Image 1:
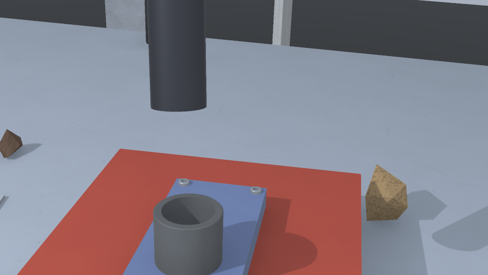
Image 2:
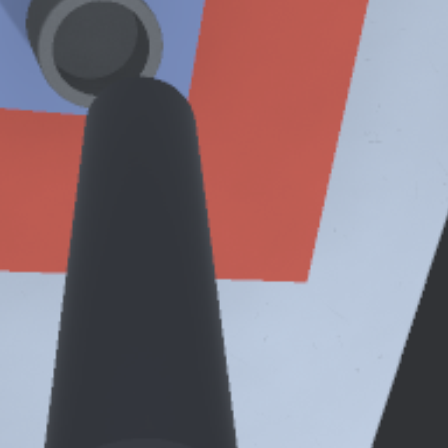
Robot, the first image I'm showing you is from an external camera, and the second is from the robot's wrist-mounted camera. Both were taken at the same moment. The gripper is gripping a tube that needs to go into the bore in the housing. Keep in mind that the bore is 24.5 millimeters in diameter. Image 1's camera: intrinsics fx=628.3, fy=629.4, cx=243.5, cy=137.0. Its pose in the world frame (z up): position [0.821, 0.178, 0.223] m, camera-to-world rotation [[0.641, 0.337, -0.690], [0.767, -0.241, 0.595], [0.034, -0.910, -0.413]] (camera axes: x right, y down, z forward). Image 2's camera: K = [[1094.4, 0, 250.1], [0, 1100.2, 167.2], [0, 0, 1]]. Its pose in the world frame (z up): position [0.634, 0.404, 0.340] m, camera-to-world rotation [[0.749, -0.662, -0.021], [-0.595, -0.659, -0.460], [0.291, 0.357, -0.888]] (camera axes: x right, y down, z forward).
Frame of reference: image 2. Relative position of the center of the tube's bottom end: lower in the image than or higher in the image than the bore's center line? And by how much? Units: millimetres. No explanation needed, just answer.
Lower, 3.9 mm
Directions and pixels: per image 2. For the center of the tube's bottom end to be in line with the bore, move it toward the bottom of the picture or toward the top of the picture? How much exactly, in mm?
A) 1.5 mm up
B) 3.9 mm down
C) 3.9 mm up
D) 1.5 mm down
C
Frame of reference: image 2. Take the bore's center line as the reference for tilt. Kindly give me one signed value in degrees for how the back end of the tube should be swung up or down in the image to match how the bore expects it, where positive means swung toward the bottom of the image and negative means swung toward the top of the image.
-2°
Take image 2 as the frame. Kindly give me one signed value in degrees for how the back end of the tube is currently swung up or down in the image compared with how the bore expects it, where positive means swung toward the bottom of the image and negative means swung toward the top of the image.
+2°
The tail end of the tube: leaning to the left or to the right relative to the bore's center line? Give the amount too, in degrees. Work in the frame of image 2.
Left, 12°
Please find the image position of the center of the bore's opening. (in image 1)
(188, 210)
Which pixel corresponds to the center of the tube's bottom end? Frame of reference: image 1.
(178, 106)
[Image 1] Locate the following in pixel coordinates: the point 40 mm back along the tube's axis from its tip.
(176, 9)
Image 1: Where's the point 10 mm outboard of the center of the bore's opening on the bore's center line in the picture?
(188, 190)
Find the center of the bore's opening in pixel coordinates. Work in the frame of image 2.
(101, 48)
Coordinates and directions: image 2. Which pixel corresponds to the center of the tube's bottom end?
(140, 129)
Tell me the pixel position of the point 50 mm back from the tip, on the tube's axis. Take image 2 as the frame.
(141, 238)
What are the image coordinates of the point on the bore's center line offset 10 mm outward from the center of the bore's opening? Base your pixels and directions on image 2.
(108, 59)
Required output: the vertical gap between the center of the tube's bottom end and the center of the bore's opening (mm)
50.1 mm
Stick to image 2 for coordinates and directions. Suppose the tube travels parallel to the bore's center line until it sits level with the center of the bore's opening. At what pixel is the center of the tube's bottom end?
(100, 64)
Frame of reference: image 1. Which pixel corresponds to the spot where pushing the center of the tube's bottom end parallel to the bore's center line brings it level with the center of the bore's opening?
(179, 209)
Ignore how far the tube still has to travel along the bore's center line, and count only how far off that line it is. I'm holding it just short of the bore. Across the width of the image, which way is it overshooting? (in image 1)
To the left.
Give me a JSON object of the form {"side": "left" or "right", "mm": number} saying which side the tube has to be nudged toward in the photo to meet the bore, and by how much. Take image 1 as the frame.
{"side": "right", "mm": 3.9}
